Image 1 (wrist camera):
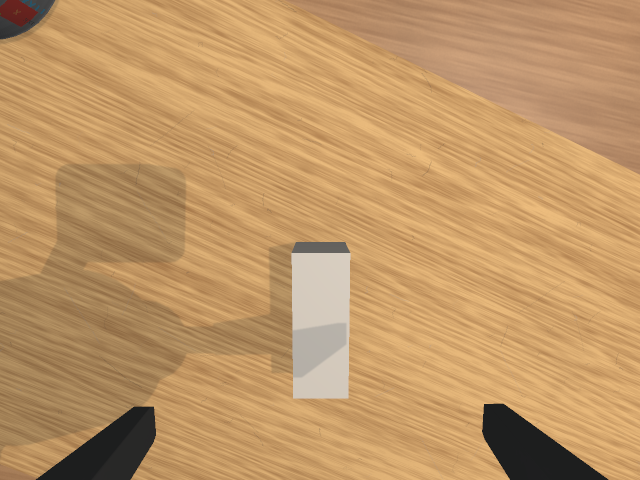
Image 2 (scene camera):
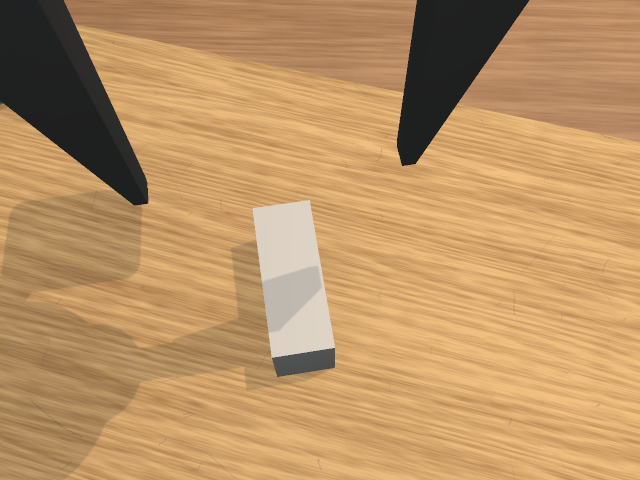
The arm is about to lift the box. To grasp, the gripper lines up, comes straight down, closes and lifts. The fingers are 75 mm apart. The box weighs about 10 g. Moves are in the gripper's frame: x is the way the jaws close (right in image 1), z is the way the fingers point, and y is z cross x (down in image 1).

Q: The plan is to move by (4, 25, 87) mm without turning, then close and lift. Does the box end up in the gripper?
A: Yes

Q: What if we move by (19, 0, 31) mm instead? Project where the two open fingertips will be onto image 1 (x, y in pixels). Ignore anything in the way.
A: (260, 358) and (501, 356)

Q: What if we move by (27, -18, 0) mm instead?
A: (270, 344) and (607, 341)

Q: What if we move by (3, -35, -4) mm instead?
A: (150, 274) and (516, 272)
